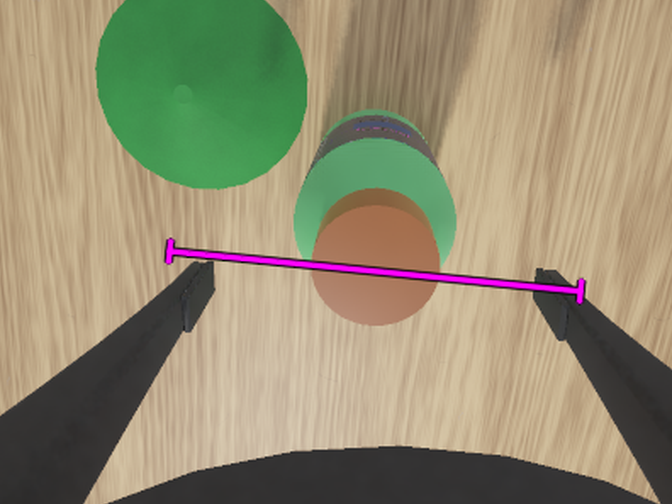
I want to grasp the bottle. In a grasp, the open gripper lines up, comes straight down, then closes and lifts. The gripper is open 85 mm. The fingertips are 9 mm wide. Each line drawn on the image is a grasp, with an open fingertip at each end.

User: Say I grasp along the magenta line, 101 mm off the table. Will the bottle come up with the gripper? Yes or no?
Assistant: No
